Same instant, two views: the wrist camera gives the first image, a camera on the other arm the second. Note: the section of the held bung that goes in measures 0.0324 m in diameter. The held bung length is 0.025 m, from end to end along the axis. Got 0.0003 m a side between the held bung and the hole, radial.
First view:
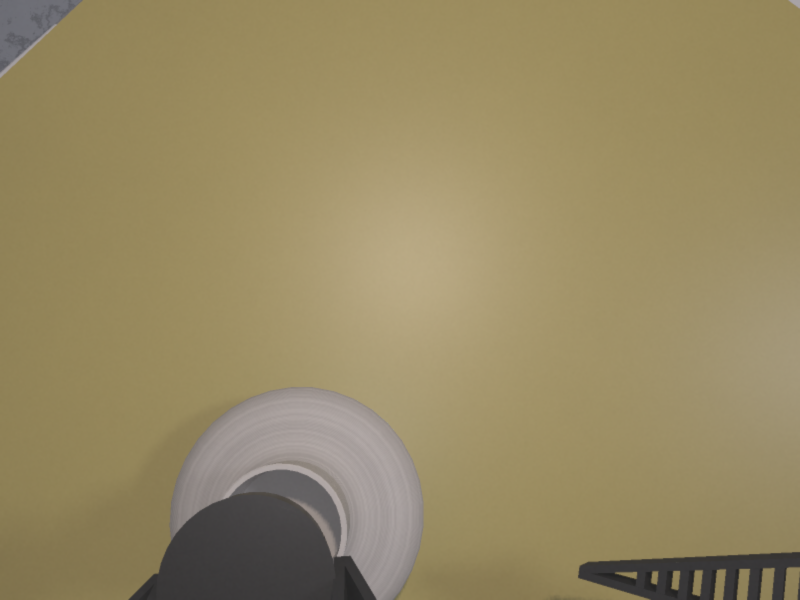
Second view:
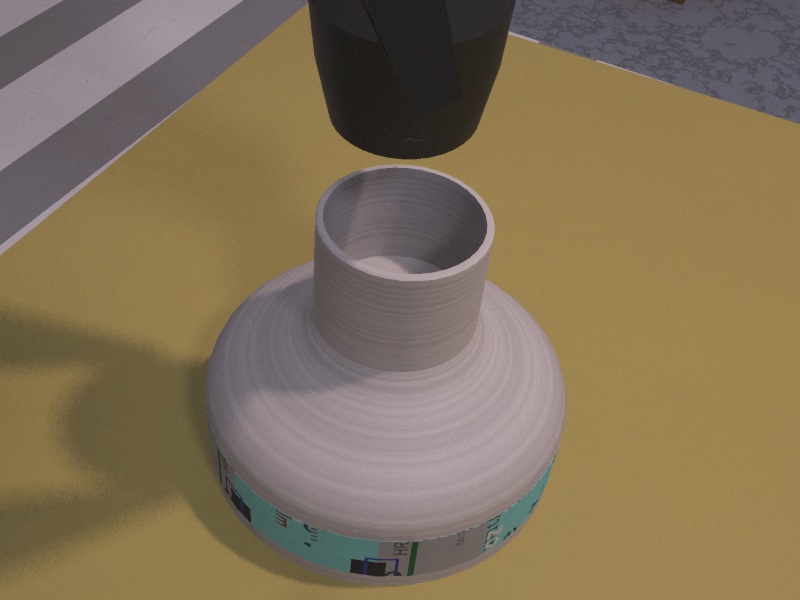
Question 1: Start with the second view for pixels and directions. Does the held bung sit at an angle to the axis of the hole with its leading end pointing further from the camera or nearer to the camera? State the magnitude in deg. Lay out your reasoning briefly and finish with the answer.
If it were straight, the held bung would be seen about 57° from end-on
It's seen about 53° from end-on
Its back end leans 57 - 53 = 4° nearer to the camera, so its leading end points further from the camera
So: Further, 4°
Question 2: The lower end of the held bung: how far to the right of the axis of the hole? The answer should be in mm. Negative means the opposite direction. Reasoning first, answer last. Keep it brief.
Leading end at (404, 109), hole at (405, 217)
Gap along the axis ≈ 24.9 mm
Pushed straight in, it lands at (394, 215)
Its miss has a component of 11.5 px to the left
Scale that way ≈ 5.01 px/mm
Offset = 11.5 / 5.01 = 2.3 mm
So: -2.3
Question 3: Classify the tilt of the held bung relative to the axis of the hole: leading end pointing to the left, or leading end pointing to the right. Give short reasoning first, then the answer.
Leading end at (404, 109)
10 mm back along its center line: (407, 63)
If it were straight, that would be at (409, 61)
The difference has a component of 1.7 px to the left
At about 5.72 px/mm, that's 1.7 / 5.72 = 0.3 mm
Its back end leans asin(0.3 / 10) = 2° that way, so its leading end points to the right
So: Right
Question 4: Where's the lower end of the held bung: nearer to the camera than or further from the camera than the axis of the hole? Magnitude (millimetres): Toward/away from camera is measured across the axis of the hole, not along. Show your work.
Leading end at (404, 109), hole at (405, 217)
Gap along the axis ≈ 24.9 mm
Pushed straight in, it lands at (394, 215)
Its miss has a component of 1.4 px further from the camera
Scale that way ≈ 3.2 px/mm
Offset = 1.4 / 3.2 = 0.4 mm
So: Further, 0.4 mm
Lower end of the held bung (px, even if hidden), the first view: (259, 557)
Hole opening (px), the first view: (279, 533)
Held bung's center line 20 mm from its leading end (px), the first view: (250, 579)
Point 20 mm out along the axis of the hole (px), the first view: (268, 544)
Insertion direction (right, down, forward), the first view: [-0.04, 0.20, 0.98]
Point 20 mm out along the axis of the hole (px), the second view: (414, 134)
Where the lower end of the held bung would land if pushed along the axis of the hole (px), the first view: (274, 541)
